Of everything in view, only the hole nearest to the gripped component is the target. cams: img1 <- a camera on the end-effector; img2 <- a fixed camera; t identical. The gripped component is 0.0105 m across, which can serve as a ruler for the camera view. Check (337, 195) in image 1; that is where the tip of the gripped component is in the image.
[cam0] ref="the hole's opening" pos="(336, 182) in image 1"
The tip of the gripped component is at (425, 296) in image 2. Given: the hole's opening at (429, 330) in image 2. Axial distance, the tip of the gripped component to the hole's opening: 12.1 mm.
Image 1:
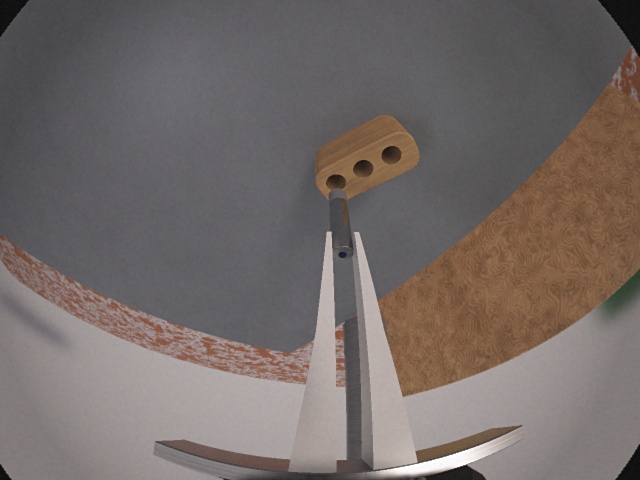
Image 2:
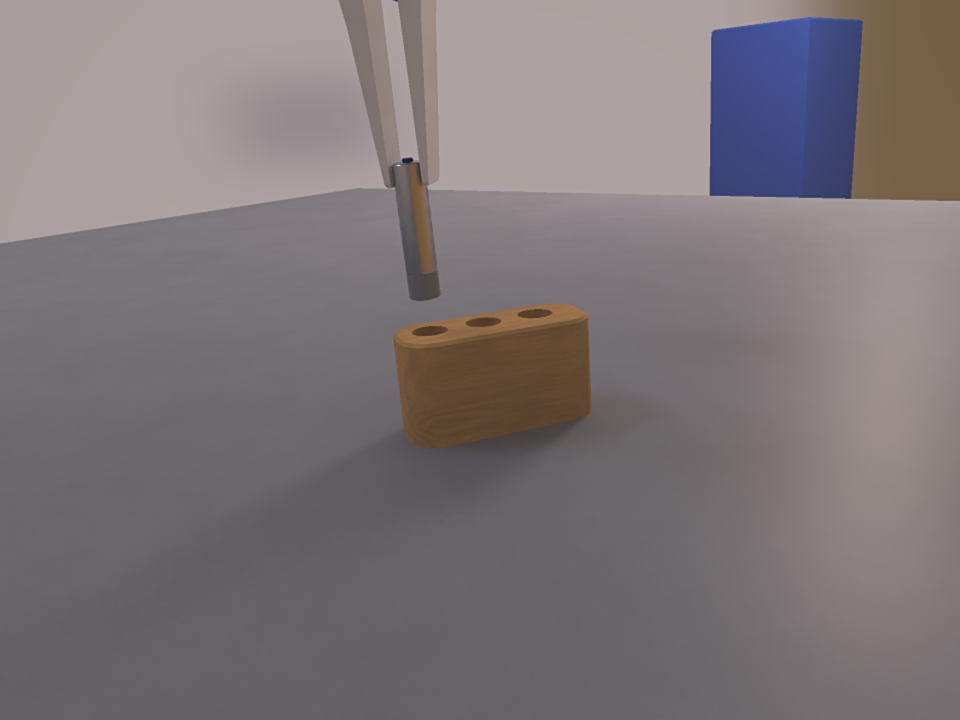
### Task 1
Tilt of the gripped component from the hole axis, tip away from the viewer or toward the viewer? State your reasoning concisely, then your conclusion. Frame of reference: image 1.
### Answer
Tip at (337, 195)
30 mm back along its center line: (340, 231)
If it were straight, that would be at (341, 230)
The difference has a component of 1.6 px away from the viewer
At about 1.44 px/mm, that's 1.6 / 1.44 = 1.1 mm
Its tail end leans asin(1.1 / 30) = 2° that way, so its tip points toward the viewer
Final answer: toward
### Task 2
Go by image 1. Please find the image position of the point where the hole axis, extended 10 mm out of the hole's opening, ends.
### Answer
(337, 191)
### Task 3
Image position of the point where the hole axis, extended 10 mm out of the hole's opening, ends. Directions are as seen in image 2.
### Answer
(426, 302)
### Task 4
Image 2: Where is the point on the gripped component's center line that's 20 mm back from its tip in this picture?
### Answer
(417, 237)
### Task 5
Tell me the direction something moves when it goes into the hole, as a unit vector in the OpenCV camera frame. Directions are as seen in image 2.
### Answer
[0.08, 0.95, 0.31]
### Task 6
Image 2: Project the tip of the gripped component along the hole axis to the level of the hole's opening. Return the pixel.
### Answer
(428, 331)
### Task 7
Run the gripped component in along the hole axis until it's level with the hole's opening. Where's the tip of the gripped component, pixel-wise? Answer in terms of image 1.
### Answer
(336, 184)
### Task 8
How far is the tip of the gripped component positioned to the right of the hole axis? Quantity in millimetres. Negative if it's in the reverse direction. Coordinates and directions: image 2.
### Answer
-0.3
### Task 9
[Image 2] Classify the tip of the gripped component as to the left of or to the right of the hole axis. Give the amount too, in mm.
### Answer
left, 0.3 mm
